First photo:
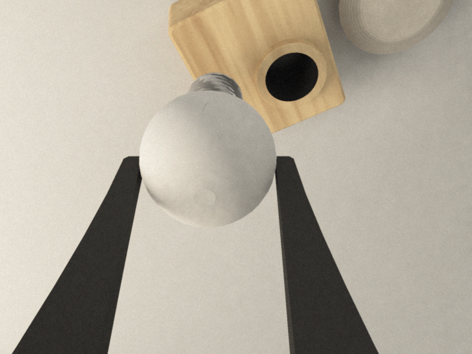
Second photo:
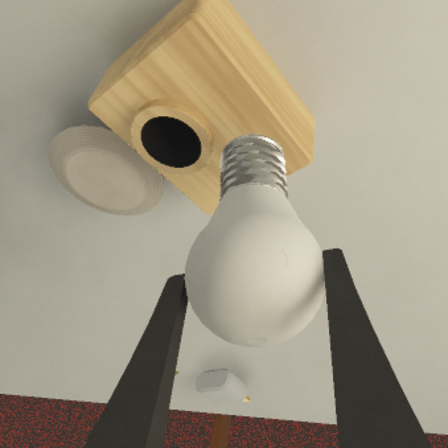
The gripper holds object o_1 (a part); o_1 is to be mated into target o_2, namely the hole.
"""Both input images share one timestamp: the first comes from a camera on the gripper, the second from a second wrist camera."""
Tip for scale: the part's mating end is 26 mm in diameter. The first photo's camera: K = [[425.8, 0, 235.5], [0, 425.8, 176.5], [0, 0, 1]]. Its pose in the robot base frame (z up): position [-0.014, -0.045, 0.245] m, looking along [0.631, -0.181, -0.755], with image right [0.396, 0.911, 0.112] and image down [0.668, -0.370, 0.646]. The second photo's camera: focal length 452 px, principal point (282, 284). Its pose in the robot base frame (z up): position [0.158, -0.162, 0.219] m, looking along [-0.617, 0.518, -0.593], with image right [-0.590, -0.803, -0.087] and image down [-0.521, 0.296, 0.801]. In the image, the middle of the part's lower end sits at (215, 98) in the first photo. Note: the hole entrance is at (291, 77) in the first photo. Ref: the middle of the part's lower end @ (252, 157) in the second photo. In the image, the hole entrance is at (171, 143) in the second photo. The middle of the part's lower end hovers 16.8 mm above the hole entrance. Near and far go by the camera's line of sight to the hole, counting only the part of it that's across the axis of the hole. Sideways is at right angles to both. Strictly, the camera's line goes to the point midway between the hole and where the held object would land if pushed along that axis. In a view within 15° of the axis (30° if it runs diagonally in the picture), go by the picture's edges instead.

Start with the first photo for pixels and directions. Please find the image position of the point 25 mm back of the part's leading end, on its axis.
(212, 121)
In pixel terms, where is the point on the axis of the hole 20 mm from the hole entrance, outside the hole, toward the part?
(301, 98)
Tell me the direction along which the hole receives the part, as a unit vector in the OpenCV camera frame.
[-0.11, -0.65, 0.75]
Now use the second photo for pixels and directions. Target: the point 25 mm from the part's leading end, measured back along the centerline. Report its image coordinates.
(254, 206)
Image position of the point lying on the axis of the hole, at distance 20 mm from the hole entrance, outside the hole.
(159, 173)
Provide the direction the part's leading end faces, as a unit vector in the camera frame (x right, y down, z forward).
[-0.05, -0.86, 0.50]
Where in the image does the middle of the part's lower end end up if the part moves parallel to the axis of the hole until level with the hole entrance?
(258, 132)
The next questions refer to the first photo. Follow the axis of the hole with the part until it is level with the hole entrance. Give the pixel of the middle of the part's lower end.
(212, 80)
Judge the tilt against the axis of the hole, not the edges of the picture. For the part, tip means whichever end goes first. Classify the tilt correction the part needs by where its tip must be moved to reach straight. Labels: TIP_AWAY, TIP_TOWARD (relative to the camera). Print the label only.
TIP_TOWARD
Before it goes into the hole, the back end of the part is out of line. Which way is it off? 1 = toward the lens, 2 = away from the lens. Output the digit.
1
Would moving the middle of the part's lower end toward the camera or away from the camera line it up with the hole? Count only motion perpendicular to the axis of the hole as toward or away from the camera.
away
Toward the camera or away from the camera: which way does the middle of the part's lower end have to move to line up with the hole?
away
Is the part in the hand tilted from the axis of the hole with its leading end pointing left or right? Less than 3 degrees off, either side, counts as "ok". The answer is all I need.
right
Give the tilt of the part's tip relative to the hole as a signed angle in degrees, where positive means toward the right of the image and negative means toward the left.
+4°
